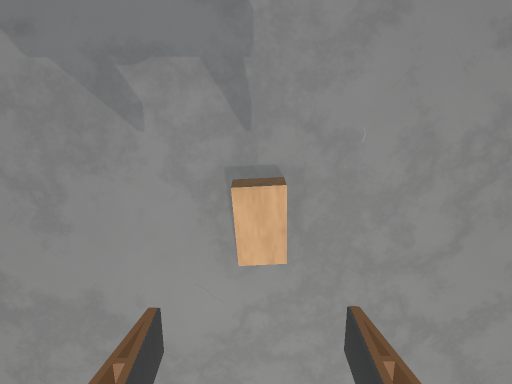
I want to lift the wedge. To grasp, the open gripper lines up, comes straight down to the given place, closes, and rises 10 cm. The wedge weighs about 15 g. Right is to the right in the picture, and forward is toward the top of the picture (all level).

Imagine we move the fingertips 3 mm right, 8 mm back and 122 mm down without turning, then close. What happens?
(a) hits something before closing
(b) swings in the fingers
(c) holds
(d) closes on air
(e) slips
c

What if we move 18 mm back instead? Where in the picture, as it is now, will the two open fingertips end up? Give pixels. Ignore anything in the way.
(166, 374) and (341, 373)

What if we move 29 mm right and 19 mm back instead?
(252, 377) and (427, 375)
